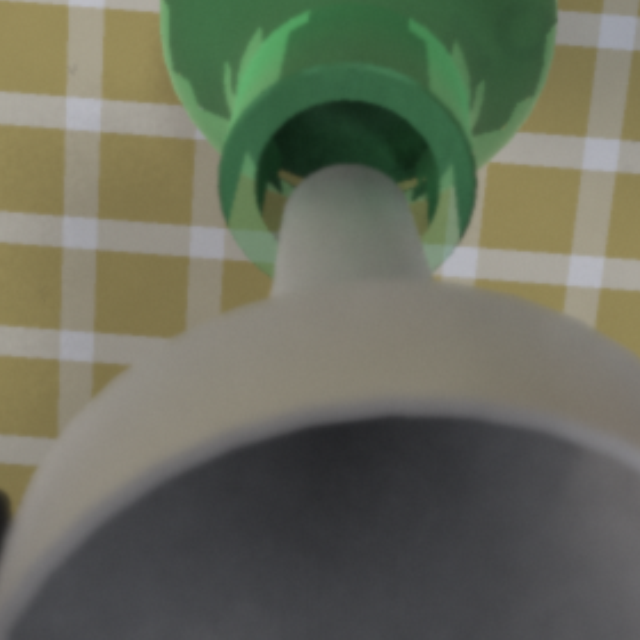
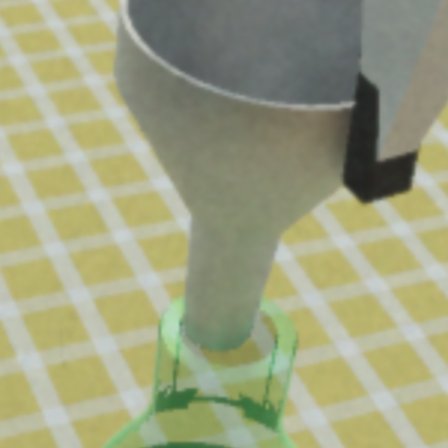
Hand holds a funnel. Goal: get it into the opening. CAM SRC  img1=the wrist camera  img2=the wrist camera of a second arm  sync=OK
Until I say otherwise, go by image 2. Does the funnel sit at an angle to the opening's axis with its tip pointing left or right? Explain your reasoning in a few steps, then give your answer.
Tip at (216, 325)
50 mm back along its center line: (268, 58)
If it were straight, that would be at (254, 45)
The difference has a component of 15.0 px right
At about 7.73 px/mm, that's 15.0 / 7.73 = 1.9 mm
Its rear end leans asin(1.9 / 50) = 2° that way, so its tip points left
Answer: Left
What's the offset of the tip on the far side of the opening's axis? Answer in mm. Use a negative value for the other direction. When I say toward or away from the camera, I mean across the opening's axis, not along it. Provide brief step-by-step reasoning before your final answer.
Image 2: tip at (216, 325), opening at (228, 331)
Image 1: tip at (346, 224), opening at (347, 187)
Let g be the gap along the axis, d the offset away from image 2's camera, and s the offset to the right in image 2
s ≈ -2.0 mm
In image 2 it looks 0.6 mm out along the axis: 0.74 g + 0.67 d = 0.6
In image 1 it looks 0.2 mm across the axis (right is positive): -0.86 d + 0.51 s = 0.2
Solving: g = 2.1 mm, d = -1.4 mm
Answer: -1.4
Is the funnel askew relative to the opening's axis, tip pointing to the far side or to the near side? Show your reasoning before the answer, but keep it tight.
Tip at (216, 325)
50 mm back along its center line: (268, 58)
If it were straight, that would be at (254, 45)
The difference has a component of 10.5 px to the near side
At about 3.8 px/mm, that's 10.5 / 3.8 = 2.8 mm
Its rear end leans asin(2.8 / 50) = 3° that way, so its tip points to the far side
Answer: Far side
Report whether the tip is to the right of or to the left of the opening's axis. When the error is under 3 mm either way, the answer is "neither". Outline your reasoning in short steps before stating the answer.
Tip at (216, 325), opening at (228, 331)
Gap along the axis ≈ 2.1 mm
Pushed straight in, it lands at (215, 335)
Its miss has a component of 12.7 px left
Scale that way ≈ 6.4 px/mm
Offset = 12.7 / 6.4 = 2.0 mm
Answer: neither
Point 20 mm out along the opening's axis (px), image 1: (339, 305)
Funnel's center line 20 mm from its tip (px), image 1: (358, 351)
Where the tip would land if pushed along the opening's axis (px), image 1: (347, 213)
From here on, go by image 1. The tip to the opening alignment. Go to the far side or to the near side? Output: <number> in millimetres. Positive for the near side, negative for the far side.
2.4
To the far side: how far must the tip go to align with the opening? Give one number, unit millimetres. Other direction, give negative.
-2.4
